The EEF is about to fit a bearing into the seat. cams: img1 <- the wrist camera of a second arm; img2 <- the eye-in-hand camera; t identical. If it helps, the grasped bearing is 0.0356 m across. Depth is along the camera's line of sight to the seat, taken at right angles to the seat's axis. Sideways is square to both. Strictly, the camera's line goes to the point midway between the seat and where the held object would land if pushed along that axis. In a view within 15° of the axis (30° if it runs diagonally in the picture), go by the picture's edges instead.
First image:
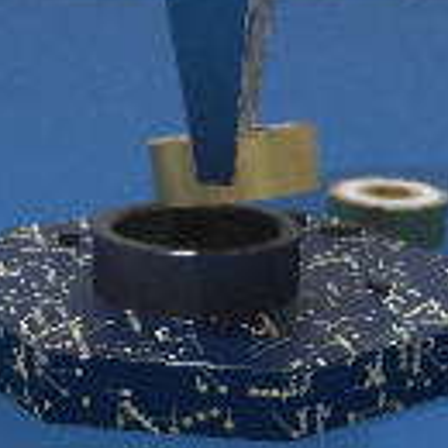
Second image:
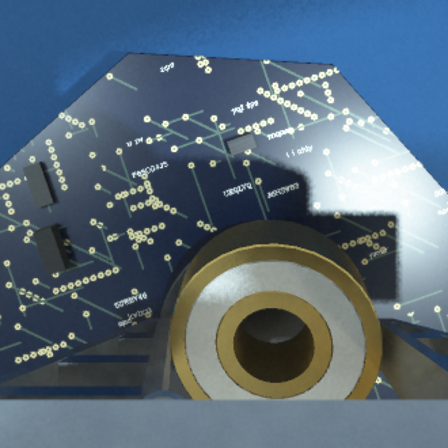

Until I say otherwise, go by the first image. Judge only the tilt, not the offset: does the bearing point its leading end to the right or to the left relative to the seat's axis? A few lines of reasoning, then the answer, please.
Leading end at (239, 193)
10 mm back along its center line: (233, 146)
If it were straight, that would be at (240, 146)
The difference has a component of 6.8 px to the left
At about 4.75 px/mm, that's 6.8 / 4.75 = 1.4 mm
Its back end leans asin(1.4 / 10) = 8° that way, so its leading end points to the right
=> Right
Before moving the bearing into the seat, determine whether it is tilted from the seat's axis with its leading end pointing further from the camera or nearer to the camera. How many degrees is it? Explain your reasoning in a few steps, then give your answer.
If it were straight, the bearing would be seen about 76° from end-on
It's seen about 84° from end-on
Its back end leans 84 - 76 = 8° further from the camera, so its leading end points nearer to the camera
=> Nearer, 8°
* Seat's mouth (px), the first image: (197, 224)
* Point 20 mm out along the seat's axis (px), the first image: (198, 131)
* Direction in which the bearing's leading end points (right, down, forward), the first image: [0.10, 0.96, 0.24]
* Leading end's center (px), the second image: (272, 309)
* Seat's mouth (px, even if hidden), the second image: (267, 341)
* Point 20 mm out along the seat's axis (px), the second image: (284, 386)
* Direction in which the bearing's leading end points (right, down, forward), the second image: [0.13, -0.16, 0.98]
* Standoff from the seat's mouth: 7.2 mm
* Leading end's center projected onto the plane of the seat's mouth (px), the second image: (266, 298)
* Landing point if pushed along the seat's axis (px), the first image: (238, 226)
